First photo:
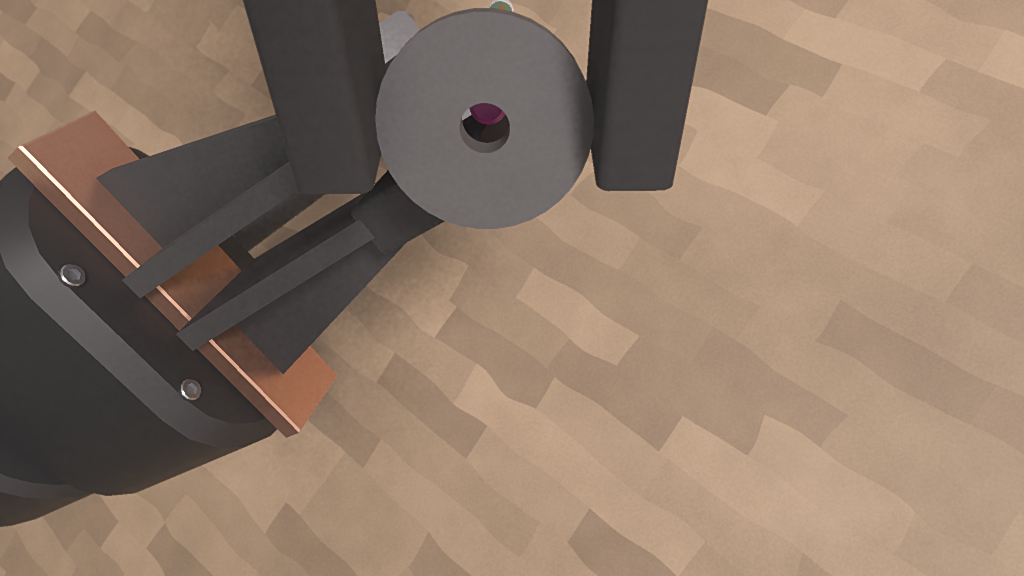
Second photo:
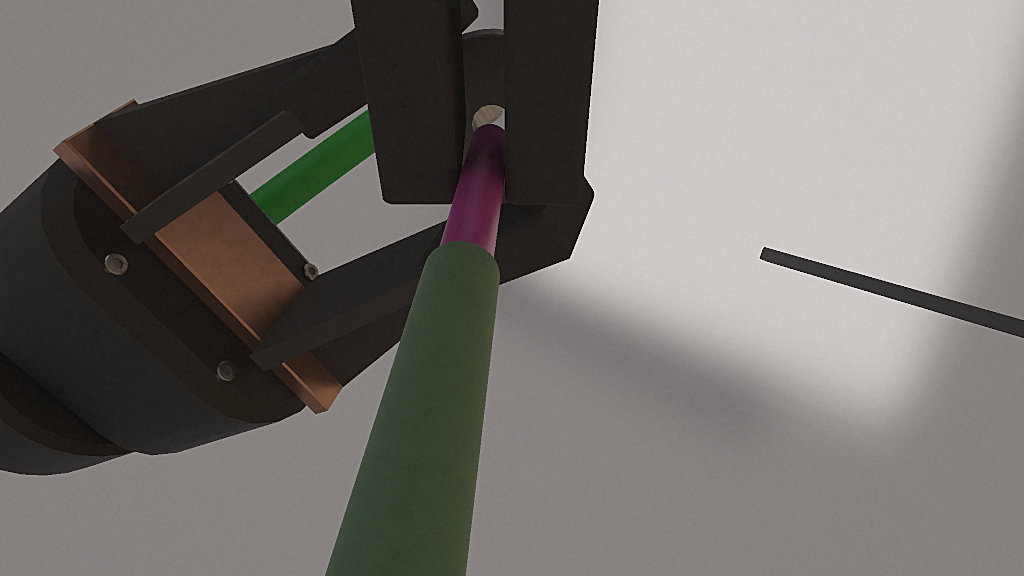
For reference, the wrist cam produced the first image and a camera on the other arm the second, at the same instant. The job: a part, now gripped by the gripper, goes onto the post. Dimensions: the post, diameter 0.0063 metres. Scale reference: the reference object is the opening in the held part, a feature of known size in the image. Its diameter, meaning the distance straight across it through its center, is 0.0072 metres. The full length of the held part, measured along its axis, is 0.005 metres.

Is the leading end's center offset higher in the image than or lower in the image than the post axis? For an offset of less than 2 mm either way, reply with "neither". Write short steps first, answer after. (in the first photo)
Leading end at [486, 119], post at [487, 106]
Gap along the axis ≈ 10.4 mm
Pushed straight on, it lands at [488, 103]
Its miss has a component of 3.3 px up in the image
Scale that way ≈ 6.22 px/mm
Offset = 3.3 / 6.22 = 0.5 mm
Final answer: neither
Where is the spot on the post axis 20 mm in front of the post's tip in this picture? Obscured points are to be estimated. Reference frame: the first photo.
[483, 140]
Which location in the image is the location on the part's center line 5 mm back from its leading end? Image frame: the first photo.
[484, 127]
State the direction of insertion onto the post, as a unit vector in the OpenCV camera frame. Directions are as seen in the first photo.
[0.00, -0.47, 0.88]
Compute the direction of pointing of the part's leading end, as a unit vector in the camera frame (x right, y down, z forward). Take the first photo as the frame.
[0.00, -0.47, 0.88]
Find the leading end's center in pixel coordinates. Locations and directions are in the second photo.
[492, 125]
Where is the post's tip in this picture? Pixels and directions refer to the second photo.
[490, 141]
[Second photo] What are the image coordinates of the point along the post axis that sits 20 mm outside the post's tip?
[497, 108]
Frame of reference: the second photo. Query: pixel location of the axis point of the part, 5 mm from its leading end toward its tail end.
[494, 117]
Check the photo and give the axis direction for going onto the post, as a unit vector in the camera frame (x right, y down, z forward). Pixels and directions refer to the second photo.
[-0.04, 0.50, -0.87]
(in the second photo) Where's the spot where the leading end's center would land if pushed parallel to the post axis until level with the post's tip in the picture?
[488, 143]
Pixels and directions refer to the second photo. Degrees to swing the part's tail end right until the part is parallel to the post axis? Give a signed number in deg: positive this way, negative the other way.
0
